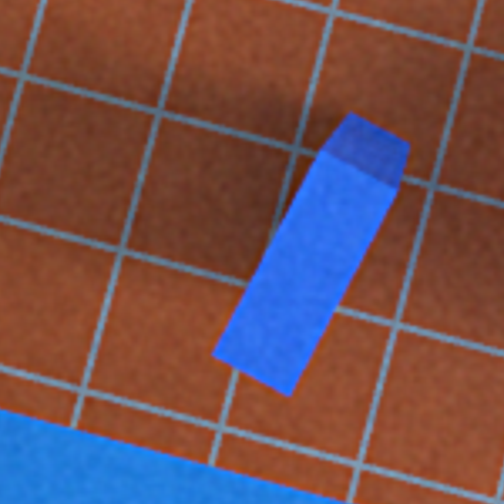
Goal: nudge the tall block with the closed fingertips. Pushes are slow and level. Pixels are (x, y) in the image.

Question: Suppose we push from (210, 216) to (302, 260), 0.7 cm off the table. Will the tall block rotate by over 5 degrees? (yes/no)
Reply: yes
